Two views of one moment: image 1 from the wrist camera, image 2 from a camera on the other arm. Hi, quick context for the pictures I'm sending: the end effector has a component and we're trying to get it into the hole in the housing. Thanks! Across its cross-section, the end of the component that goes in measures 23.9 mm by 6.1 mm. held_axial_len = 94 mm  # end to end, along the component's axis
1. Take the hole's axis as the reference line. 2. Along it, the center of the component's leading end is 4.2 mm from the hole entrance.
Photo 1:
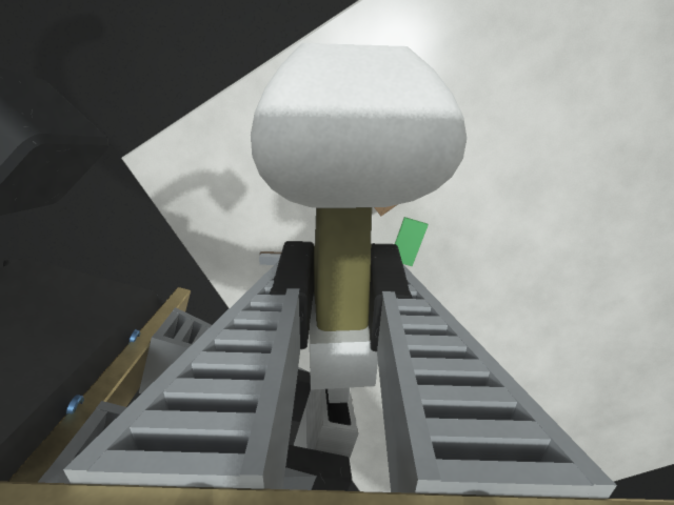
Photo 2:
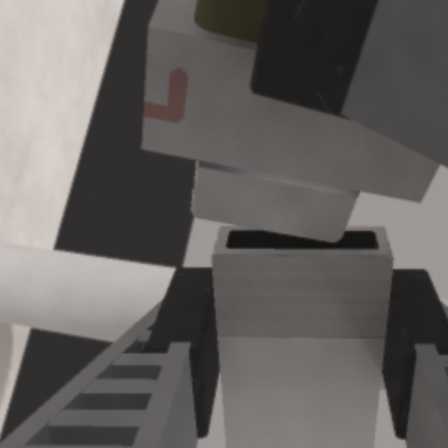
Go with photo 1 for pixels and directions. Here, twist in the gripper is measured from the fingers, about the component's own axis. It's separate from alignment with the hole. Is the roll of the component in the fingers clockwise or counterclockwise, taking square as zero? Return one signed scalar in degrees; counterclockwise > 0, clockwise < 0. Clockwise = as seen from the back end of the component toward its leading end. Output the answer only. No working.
5.8

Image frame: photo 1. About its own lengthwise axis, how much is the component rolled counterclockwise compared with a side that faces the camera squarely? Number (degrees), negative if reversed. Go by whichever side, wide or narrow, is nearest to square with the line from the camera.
6.4

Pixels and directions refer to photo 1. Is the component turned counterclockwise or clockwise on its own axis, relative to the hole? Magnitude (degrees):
1.9° counterclockwise

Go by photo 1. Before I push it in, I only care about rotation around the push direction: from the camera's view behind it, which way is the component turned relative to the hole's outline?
Counterclockwise

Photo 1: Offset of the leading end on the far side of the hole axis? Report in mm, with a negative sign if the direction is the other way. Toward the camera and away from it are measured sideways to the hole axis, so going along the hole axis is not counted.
5.2

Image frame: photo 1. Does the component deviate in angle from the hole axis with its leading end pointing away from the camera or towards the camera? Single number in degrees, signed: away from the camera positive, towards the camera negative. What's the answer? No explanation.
17.1

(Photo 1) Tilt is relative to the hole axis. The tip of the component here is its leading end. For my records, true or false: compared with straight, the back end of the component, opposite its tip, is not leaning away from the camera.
True

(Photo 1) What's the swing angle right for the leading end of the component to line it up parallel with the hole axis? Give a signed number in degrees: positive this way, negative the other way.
-11.2

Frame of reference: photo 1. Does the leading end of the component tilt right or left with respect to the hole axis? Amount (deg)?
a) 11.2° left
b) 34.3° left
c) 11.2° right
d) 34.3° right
c
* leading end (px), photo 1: (335, 373)
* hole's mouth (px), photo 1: (336, 395)
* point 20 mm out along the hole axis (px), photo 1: (354, 340)
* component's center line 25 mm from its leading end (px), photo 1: (337, 313)
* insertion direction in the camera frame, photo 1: [-0.28, 0.93, 0.24]
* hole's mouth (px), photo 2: (302, 239)
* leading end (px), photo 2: (267, 218)
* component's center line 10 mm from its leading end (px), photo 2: (280, 168)
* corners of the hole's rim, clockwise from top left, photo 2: (229, 229), (375, 230), (380, 250), (224, 248)
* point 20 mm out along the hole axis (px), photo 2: (304, 117)
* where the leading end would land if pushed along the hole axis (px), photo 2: (267, 241)
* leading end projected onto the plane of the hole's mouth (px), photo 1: (332, 384)

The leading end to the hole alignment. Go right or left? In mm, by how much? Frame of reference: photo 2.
5.7 mm right
